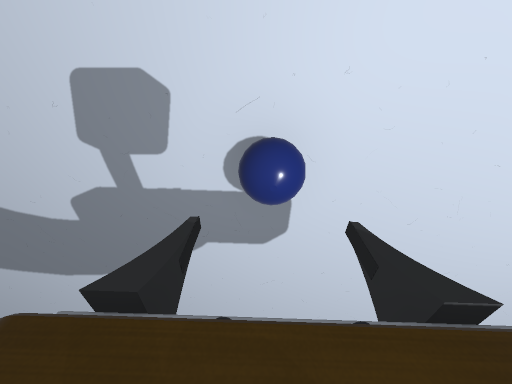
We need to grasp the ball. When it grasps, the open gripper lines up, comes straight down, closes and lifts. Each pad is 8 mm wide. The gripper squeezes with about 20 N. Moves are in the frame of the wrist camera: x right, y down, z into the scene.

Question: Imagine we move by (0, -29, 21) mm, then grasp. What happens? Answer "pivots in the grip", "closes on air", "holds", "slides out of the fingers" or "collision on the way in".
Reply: holds
